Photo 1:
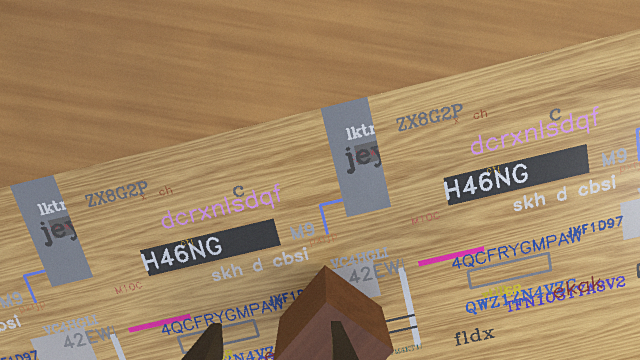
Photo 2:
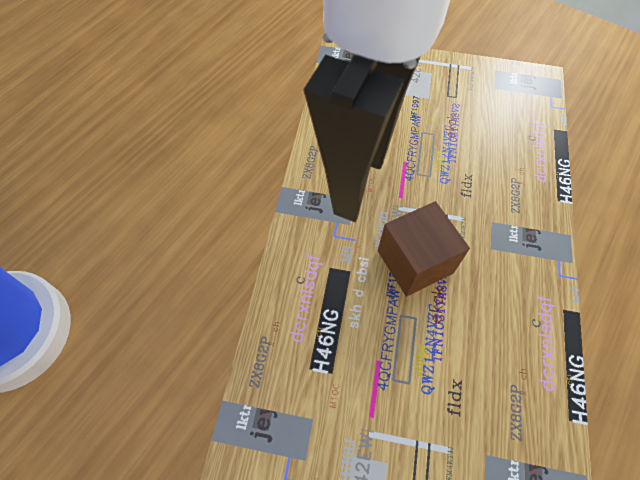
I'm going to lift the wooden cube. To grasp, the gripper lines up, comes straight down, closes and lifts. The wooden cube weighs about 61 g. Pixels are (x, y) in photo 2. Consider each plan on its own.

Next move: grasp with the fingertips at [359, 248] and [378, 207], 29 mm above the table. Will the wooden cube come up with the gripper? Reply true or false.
false

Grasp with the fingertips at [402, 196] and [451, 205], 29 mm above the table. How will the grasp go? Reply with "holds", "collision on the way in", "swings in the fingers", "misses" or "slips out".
misses

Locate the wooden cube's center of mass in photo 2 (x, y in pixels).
[420, 249]
